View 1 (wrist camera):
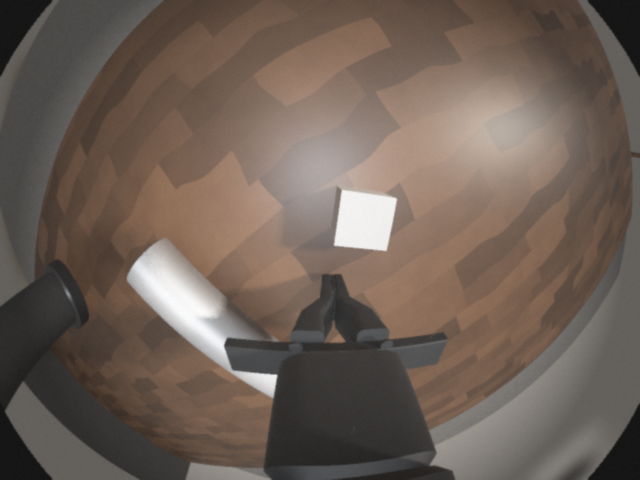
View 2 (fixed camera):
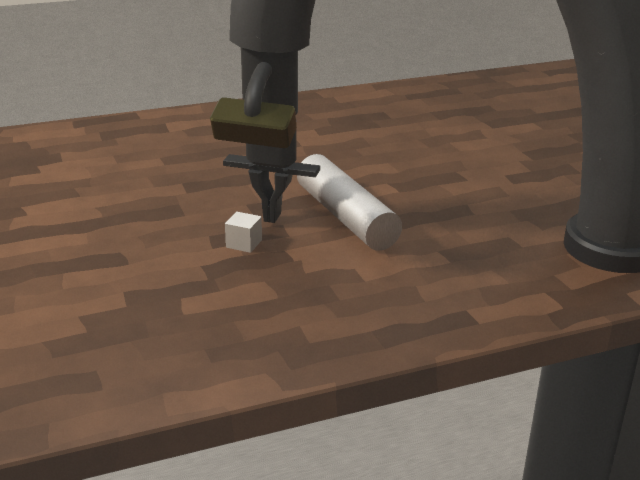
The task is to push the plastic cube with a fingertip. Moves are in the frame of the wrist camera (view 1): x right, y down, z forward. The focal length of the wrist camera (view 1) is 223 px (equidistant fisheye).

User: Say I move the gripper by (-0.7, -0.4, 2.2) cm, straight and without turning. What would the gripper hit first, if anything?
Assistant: The table

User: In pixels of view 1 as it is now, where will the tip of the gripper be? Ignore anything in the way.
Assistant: (319, 277)

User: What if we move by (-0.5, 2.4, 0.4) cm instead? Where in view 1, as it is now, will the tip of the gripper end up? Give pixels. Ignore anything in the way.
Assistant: (323, 324)

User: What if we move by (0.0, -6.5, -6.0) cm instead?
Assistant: (339, 141)

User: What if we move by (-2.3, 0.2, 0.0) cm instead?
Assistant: (294, 293)

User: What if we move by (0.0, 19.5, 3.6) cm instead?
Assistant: (326, 446)
